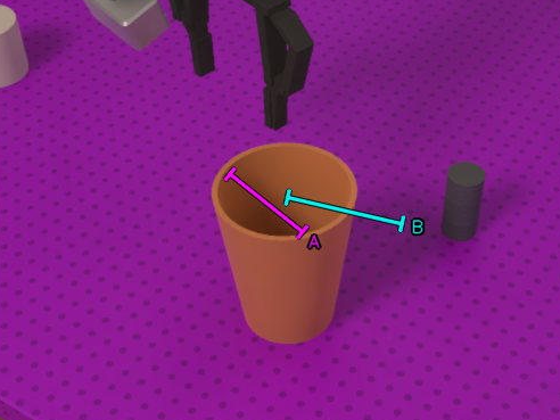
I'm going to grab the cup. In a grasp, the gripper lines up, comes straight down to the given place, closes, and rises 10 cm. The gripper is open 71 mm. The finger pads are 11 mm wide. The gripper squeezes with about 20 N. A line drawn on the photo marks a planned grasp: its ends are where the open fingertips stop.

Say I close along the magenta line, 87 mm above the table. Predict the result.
It's held firmly, and lifts cleanly.
